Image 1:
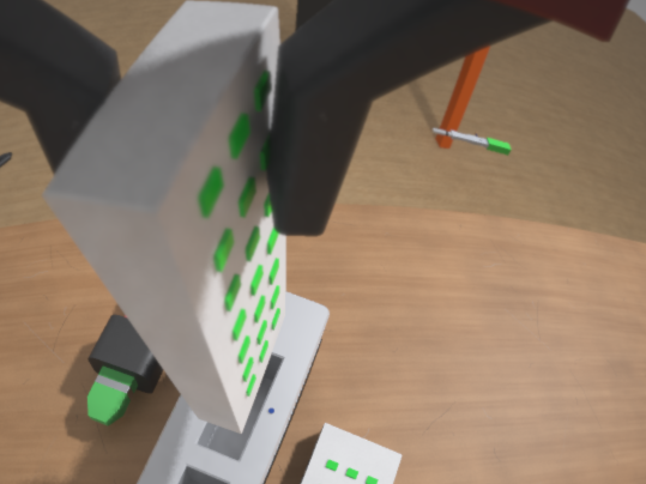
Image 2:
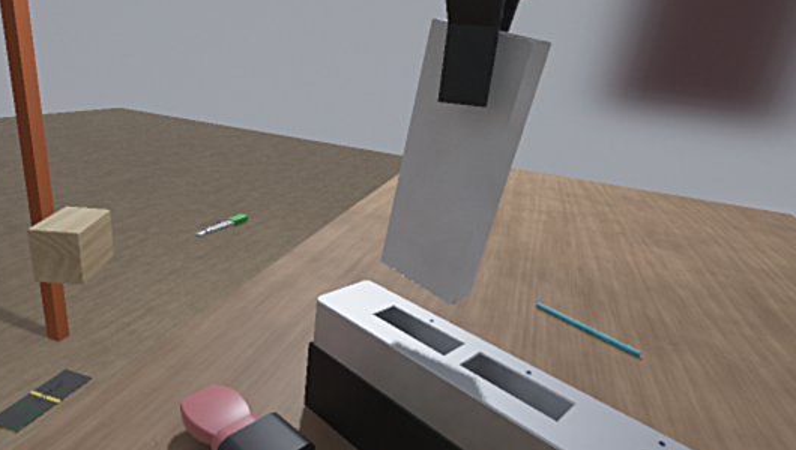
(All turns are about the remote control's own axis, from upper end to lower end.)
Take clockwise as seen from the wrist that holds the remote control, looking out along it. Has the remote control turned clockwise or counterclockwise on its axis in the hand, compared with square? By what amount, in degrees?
clockwise, 22.3 deg
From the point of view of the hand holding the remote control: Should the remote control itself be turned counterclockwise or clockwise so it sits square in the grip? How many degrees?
counterclockwise, 22.3 deg
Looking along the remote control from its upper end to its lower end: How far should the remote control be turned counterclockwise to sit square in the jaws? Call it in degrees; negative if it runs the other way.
22.3
